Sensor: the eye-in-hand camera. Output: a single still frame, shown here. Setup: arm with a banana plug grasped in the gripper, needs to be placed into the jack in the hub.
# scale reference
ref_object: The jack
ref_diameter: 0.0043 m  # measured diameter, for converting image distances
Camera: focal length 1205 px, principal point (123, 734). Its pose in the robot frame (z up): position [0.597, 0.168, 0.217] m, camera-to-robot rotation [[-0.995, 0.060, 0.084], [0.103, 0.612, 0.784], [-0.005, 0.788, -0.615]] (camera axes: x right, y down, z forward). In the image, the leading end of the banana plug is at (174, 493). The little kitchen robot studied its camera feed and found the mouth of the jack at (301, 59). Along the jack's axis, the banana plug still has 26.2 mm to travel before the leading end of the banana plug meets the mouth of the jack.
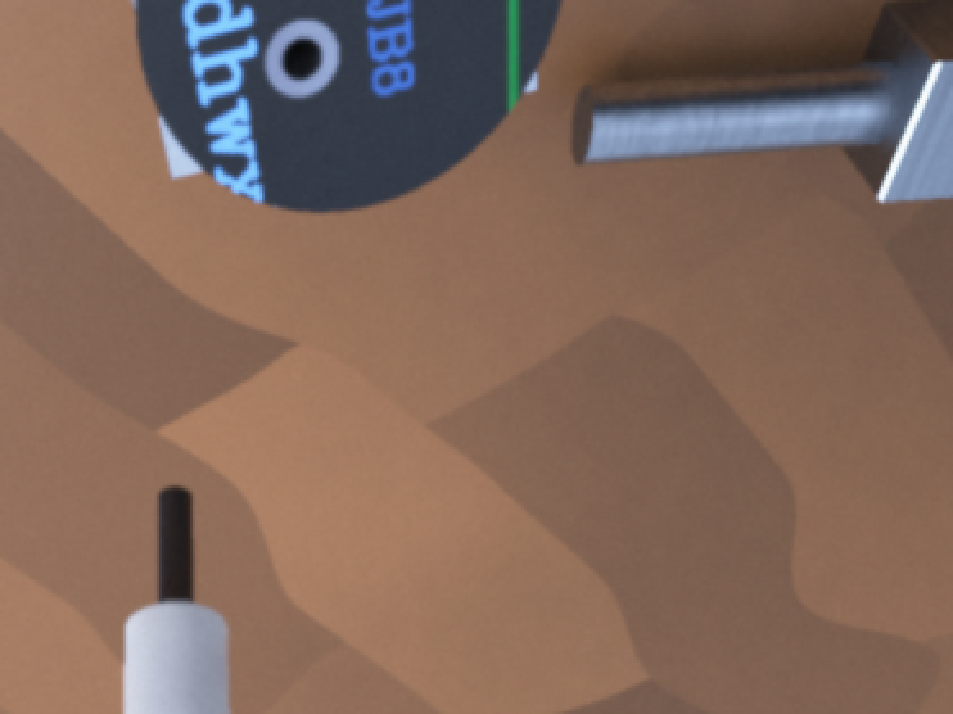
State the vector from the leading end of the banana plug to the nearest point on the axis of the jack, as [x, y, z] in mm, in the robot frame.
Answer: [-16.1, -34.2, 0.0]
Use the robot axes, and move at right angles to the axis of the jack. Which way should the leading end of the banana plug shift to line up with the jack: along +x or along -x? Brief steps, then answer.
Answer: Move right ≈ 17.9 mm, along [-1.00, -0.05, 0.00]
Move farther from the camera ≈ -33.2 mm, along [-0.05, 1.00, 0.00]
x: 17.9 × -1.0 + -33.2 × -0.05 = -16.2 mm
So: -x
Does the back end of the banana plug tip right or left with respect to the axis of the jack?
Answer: Left
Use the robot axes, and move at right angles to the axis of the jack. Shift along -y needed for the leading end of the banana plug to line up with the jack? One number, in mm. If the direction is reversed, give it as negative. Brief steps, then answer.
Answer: Move right ≈ 17.9 mm, along [-1.00, -0.05, 0.00]
Move farther from the camera ≈ -33.2 mm, along [-0.05, 1.00, 0.00]
y: 17.9 × -0.05 + -33.2 × 1.0 = -34.1 mm
So: 34.1
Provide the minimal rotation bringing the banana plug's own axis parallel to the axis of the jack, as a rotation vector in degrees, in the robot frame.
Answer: [12, -2, 0]
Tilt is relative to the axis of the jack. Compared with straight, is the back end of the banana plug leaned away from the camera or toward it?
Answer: Away from the camera
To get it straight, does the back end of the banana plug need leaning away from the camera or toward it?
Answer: Toward the camera
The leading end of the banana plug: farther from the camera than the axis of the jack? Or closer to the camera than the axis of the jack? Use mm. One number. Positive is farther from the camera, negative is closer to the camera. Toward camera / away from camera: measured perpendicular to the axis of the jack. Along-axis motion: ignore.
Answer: 33.2
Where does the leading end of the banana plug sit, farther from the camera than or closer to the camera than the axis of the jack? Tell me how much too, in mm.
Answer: Farther, 33.2 mm
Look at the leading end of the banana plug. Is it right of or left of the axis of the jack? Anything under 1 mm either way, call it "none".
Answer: Left
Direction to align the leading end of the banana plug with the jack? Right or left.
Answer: Right
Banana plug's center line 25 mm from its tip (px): (176, 686)
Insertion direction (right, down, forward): [0.00, -0.79, 0.62]
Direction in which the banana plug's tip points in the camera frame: [0.01, -0.90, 0.44]
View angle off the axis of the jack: 24°
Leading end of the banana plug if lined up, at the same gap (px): (326, 188)
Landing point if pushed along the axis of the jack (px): (170, 355)
